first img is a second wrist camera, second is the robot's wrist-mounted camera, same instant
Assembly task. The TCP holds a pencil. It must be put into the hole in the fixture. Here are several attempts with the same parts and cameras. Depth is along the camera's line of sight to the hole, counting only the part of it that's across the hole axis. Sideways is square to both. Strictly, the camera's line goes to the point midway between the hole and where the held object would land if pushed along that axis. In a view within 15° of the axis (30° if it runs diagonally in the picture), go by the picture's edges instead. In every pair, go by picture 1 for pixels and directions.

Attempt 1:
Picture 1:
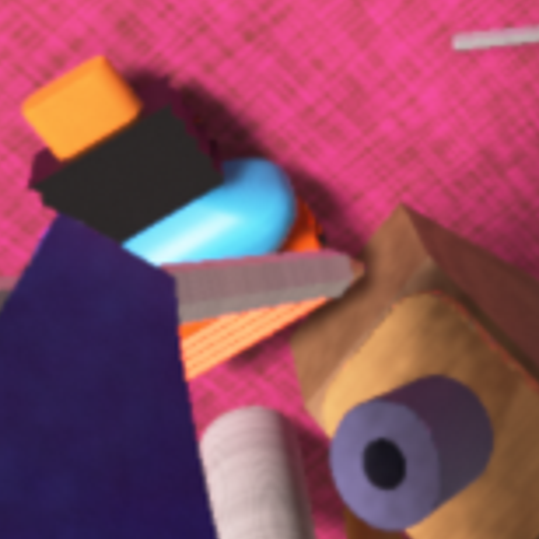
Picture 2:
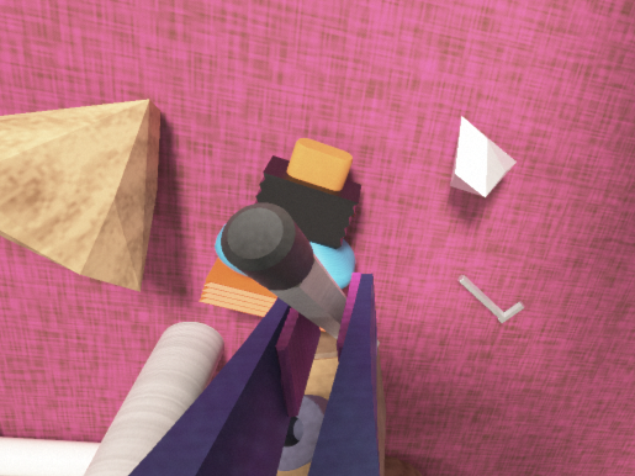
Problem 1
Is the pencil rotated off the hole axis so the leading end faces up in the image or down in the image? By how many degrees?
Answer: 0°

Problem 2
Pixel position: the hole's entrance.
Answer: (383, 464)

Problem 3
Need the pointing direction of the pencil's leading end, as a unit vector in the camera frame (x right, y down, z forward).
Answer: [0.49, 0.12, 0.86]

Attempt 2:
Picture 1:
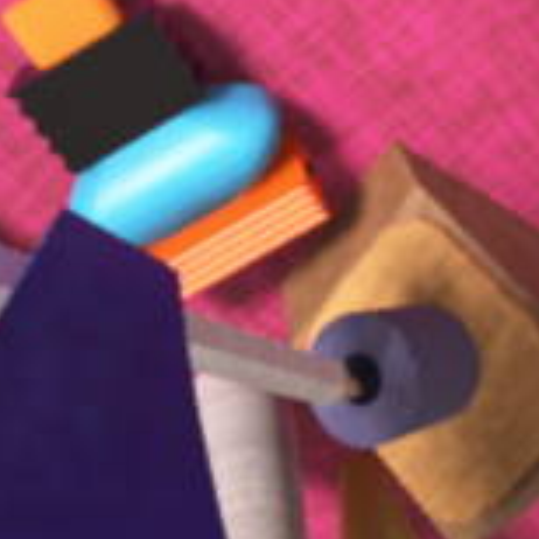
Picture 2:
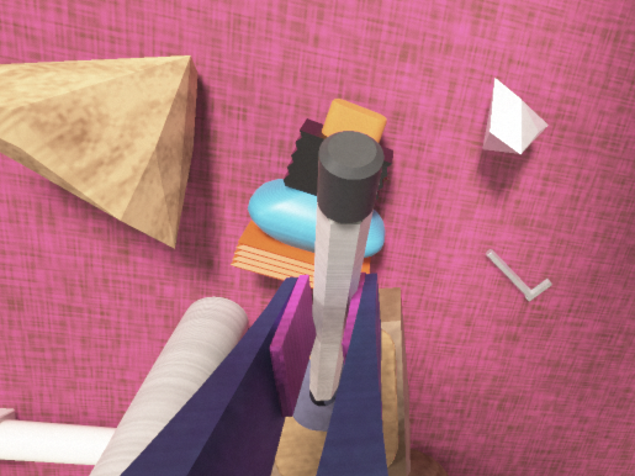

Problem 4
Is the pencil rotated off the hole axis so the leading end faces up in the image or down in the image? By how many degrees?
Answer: down, 14°

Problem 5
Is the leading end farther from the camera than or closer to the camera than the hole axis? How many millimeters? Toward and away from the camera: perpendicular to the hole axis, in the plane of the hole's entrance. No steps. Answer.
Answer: closer, 1.2 mm

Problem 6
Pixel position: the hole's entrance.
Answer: (359, 379)

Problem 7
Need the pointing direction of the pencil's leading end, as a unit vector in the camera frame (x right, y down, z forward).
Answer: [0.48, 0.40, 0.78]

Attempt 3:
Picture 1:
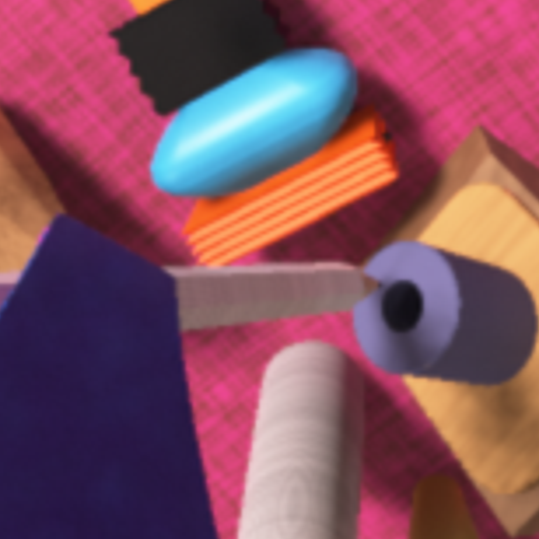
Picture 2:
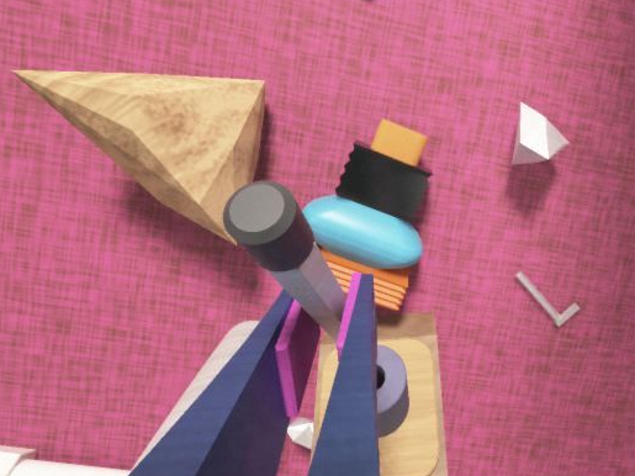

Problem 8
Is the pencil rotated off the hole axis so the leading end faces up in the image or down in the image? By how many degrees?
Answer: up, 8°

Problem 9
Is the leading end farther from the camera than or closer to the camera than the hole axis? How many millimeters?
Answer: farther, 4.0 mm

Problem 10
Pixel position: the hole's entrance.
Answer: (402, 306)

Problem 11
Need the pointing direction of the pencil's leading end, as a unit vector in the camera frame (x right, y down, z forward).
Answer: [0.53, 0.16, 0.84]

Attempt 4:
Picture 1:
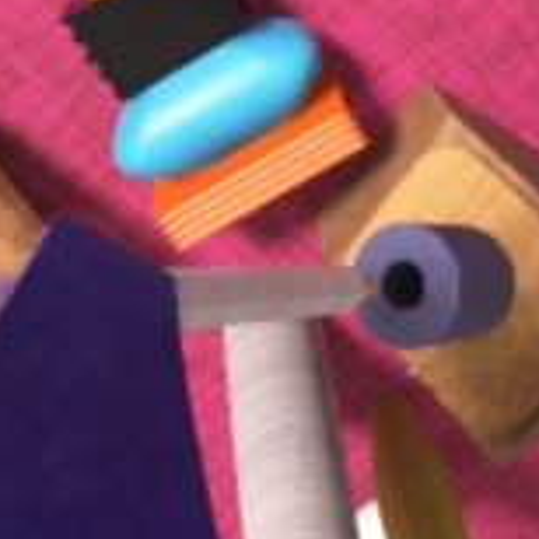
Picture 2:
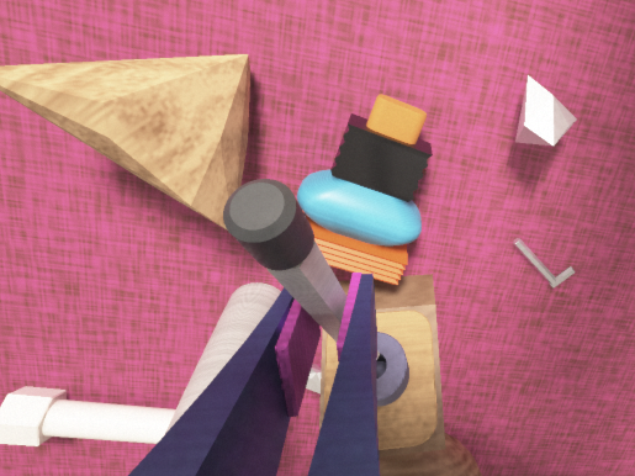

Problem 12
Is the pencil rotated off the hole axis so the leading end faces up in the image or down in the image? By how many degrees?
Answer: 0°

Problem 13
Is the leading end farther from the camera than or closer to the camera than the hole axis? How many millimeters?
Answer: farther, 0.2 mm

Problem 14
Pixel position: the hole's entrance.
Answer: (403, 285)

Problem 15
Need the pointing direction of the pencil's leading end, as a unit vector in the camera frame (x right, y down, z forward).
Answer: [0.53, 0.16, 0.83]

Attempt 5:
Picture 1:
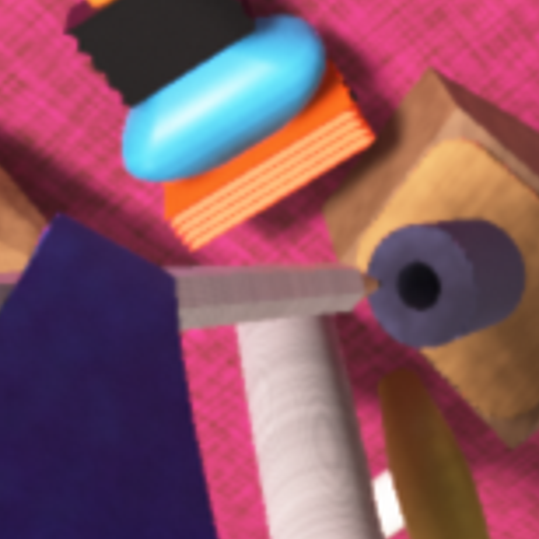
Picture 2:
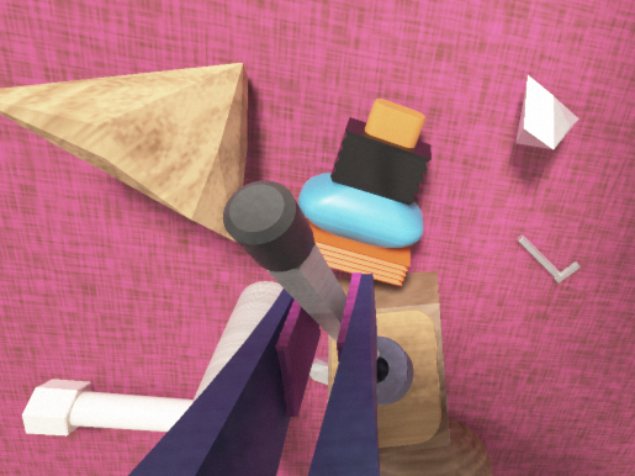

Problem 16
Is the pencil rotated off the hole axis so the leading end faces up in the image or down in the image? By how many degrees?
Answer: down, 4°

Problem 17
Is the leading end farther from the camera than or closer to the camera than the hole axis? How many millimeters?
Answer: farther, 1.1 mm

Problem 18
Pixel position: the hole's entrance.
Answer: (418, 286)

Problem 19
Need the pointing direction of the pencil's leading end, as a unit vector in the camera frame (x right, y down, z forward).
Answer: [0.53, 0.16, 0.84]
